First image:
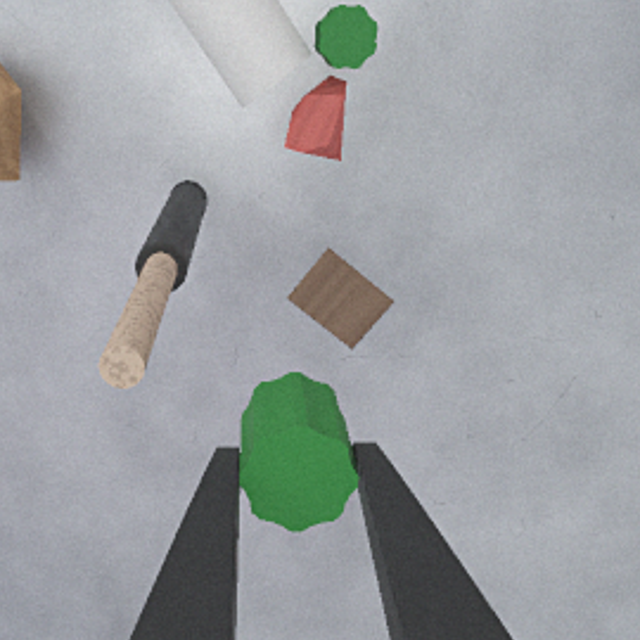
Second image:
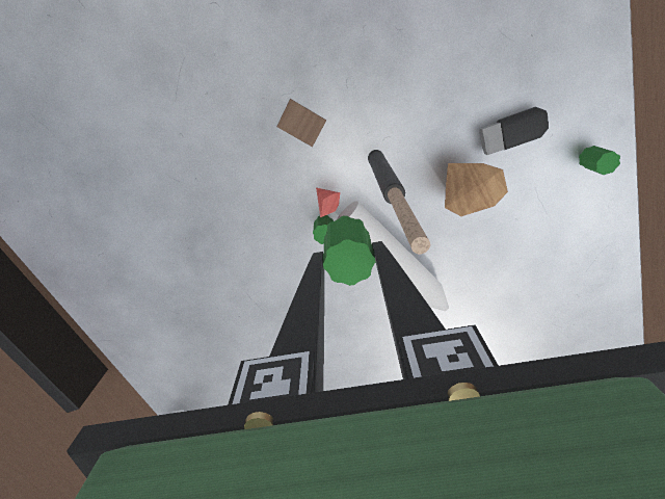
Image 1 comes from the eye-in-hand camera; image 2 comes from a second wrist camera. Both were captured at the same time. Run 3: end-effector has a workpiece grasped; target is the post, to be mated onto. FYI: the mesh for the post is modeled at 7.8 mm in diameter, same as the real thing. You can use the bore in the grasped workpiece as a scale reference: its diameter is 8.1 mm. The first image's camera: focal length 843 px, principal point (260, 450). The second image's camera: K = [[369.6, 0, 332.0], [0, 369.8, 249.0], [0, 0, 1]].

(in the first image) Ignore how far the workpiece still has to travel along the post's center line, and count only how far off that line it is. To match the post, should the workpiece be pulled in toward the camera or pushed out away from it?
Pulled in
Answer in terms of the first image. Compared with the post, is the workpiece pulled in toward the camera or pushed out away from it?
Pushed out
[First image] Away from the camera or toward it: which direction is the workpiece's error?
Away from the camera.
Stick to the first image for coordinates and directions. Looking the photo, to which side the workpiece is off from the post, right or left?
Right
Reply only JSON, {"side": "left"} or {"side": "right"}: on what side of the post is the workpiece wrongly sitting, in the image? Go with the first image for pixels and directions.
{"side": "right"}
